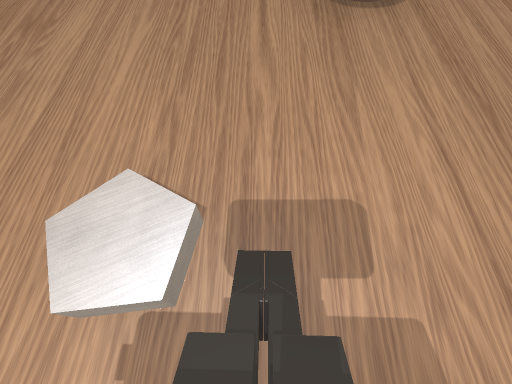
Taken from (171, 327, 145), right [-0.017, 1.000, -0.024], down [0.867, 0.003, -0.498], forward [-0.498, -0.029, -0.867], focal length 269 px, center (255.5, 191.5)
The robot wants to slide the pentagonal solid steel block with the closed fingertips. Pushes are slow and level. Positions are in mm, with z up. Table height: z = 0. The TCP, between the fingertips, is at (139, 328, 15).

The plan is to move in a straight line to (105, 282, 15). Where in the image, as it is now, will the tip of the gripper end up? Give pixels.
(180, 204)

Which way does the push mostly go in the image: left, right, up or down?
left

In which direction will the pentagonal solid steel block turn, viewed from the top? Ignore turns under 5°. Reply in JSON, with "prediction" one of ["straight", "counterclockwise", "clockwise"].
{"prediction": "counterclockwise"}
